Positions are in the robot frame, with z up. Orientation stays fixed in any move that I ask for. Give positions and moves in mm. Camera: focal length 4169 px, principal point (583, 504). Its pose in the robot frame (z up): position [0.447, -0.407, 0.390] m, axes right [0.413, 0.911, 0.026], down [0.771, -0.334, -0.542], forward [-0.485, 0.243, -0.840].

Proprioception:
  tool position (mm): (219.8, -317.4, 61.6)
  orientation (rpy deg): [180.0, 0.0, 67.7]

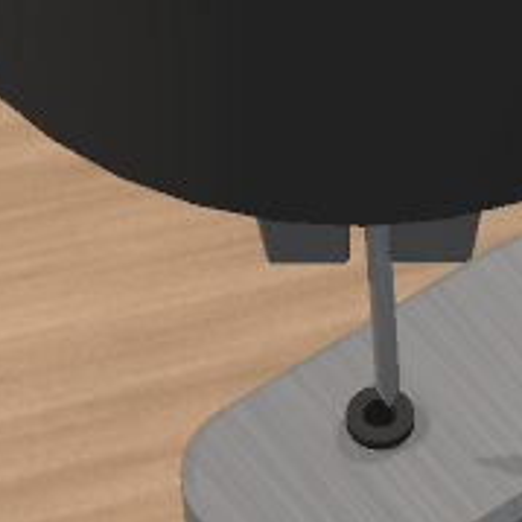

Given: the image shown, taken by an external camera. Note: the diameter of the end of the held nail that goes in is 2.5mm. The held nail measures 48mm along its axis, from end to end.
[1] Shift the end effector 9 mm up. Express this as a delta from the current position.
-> (0.0, 0.0, 9.0)
